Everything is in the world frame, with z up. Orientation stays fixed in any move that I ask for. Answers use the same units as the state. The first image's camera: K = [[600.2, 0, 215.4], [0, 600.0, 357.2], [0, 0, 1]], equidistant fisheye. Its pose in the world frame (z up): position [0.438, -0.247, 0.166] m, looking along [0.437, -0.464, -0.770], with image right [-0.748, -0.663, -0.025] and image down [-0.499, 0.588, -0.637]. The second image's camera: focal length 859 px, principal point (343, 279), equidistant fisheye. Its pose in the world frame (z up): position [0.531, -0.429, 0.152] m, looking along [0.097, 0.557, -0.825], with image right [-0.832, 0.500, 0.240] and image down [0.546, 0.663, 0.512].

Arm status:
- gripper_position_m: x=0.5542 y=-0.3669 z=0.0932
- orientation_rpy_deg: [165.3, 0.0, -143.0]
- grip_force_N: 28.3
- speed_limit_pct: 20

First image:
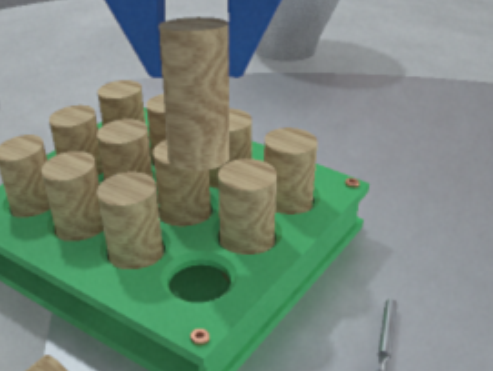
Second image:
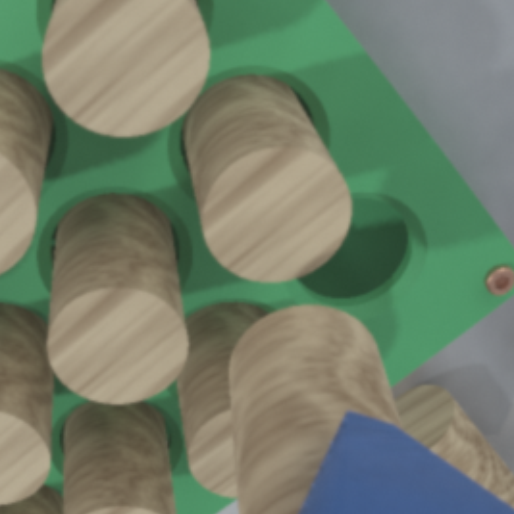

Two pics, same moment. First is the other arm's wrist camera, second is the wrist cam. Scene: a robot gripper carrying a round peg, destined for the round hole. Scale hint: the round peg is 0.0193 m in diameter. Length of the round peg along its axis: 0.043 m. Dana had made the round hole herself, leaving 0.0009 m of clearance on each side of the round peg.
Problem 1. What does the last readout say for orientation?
[165.3, 0.0, -143.0]
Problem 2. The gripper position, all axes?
x=0.5542 y=-0.3669 z=0.0932
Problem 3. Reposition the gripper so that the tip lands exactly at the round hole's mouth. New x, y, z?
x=0.5437 y=-0.3534 z=0.0580
